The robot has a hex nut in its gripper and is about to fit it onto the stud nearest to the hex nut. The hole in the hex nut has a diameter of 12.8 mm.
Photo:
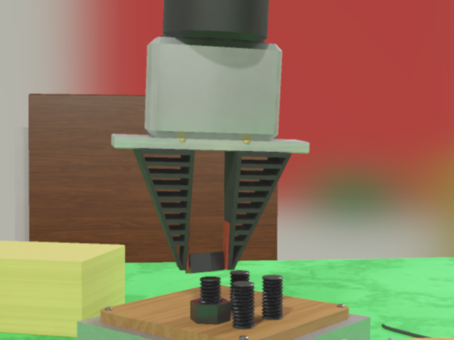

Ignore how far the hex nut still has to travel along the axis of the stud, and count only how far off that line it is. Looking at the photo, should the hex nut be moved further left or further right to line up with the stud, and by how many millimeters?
Further right, 3 mm
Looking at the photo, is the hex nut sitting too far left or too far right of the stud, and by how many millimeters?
Too far left, 3 mm
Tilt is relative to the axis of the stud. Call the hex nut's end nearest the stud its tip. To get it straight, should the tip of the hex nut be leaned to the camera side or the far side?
Lean it 9° to the far side.
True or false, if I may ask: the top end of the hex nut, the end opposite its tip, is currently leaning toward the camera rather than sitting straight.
False
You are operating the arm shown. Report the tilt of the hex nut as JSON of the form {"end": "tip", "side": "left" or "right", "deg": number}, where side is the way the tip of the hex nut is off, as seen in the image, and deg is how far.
{"end": "tip", "side": "right", "deg": 6}
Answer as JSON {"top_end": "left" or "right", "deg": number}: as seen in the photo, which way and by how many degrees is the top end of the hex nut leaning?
{"top_end": "left", "deg": 6}
